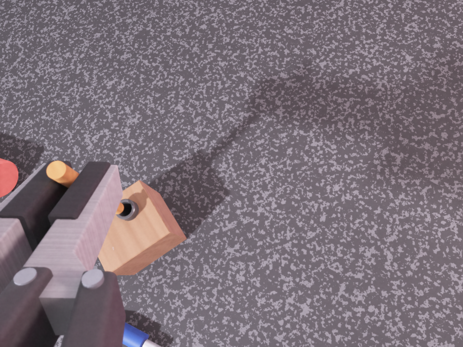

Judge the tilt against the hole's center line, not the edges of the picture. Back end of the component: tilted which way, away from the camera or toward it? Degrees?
Toward the camera, 7°

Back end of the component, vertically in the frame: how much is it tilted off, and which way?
4°, up

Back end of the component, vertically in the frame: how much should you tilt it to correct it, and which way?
4°, down

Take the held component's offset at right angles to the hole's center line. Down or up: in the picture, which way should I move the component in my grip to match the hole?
up
